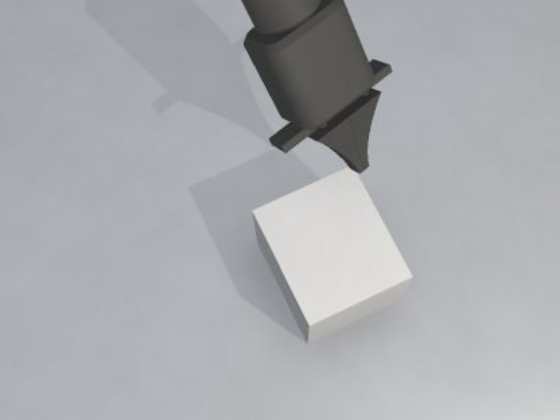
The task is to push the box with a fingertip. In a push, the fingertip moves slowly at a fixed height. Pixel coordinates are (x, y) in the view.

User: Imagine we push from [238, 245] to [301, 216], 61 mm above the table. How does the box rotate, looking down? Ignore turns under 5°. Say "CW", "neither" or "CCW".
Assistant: CW

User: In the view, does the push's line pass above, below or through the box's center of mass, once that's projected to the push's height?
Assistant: Above it

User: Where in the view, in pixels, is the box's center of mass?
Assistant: [329, 258]

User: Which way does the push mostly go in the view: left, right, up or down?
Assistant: right
